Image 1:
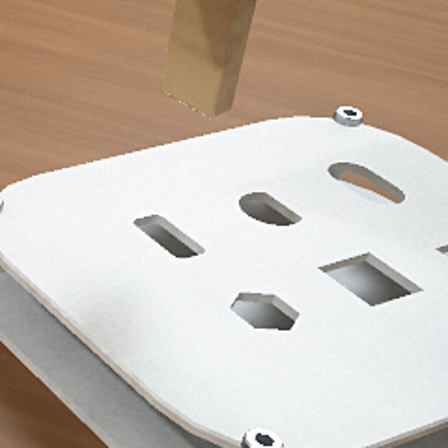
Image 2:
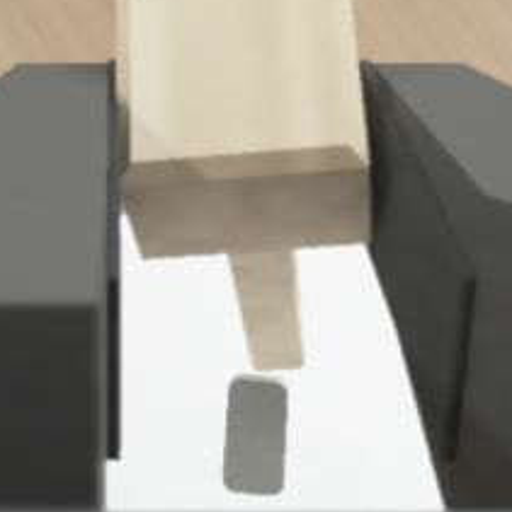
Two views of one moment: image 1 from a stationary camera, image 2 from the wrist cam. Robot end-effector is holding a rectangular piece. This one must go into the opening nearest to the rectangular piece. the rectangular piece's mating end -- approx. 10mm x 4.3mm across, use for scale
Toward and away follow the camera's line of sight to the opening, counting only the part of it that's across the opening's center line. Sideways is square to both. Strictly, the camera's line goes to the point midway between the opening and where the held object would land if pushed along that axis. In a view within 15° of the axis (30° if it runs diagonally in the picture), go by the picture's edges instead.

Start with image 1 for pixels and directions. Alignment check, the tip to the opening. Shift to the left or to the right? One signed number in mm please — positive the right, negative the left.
2.1
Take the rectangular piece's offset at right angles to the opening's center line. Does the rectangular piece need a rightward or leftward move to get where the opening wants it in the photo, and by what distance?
Rightward, 2.1 mm
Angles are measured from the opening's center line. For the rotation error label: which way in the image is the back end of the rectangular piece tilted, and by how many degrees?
Left, 5°
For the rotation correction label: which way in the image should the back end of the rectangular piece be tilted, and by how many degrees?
Right, 5°
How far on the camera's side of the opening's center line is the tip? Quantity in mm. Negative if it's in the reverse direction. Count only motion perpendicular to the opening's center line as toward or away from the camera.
-2.1
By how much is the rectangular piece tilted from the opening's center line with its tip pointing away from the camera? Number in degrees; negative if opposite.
6
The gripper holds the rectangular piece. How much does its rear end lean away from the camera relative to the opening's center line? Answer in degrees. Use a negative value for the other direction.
-6
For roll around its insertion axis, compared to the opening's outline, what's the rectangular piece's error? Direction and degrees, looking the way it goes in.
Counterclockwise 6°
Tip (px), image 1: (194, 101)
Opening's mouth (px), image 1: (168, 236)
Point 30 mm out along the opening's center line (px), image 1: (228, 46)
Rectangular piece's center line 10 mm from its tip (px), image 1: (208, 36)
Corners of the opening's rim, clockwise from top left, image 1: (129, 220), (158, 213), (209, 252), (179, 260)
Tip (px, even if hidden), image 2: (275, 314)
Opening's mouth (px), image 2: (256, 433)
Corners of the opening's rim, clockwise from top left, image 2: (228, 371), (290, 377), (284, 498), (220, 492)
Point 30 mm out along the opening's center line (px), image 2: (280, 299)
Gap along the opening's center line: 20.5 mm
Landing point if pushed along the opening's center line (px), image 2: (259, 402)
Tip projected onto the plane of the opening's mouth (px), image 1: (156, 225)
